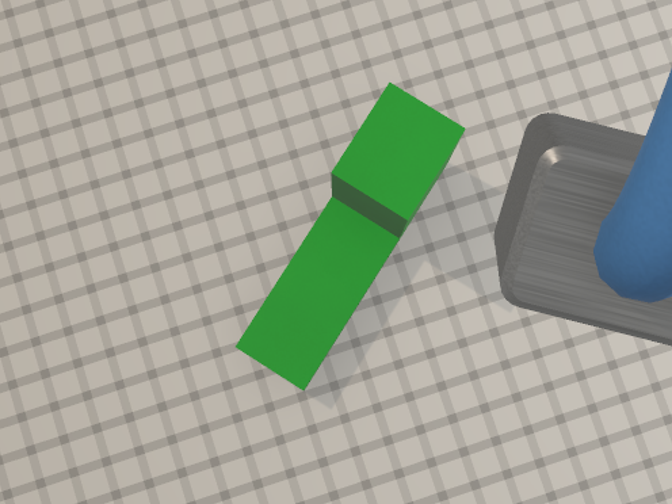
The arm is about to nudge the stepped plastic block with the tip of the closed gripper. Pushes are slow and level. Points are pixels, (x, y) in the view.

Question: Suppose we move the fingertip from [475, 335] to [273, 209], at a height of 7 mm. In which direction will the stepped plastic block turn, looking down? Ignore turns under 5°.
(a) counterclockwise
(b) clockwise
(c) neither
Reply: b
